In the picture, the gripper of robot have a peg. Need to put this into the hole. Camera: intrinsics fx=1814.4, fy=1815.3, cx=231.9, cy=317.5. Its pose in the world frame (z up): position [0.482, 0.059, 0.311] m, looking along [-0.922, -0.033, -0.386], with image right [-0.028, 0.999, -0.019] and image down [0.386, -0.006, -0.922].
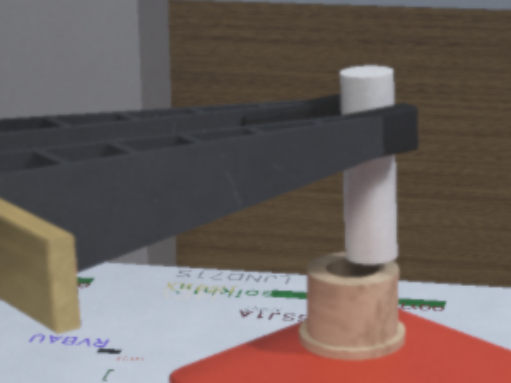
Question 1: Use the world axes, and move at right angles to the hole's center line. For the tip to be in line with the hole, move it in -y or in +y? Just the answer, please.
-y
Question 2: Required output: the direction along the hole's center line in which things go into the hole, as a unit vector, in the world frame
[0.00, 0.00, -1.00]
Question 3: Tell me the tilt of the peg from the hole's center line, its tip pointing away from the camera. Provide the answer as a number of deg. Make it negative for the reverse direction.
-3.0
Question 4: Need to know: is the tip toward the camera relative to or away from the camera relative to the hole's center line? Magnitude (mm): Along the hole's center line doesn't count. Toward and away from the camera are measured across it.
Away, 1 mm
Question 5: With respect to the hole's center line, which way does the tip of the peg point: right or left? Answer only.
Right
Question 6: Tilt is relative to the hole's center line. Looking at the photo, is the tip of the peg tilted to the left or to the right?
To the right.
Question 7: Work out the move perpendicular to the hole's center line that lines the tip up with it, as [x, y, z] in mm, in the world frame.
[0.4, -4.9, 0.0]
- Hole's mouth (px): [352, 268]
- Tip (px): [371, 256]
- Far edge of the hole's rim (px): [352, 258]
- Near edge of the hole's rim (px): [352, 278]
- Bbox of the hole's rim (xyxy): [325, 258, 379, 278]
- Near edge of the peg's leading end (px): [371, 264]
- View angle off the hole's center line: 68.8 deg
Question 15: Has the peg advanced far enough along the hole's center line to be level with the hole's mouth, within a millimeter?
No
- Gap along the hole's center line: 3 mm
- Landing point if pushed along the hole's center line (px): [371, 267]
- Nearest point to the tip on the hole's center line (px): [352, 256]
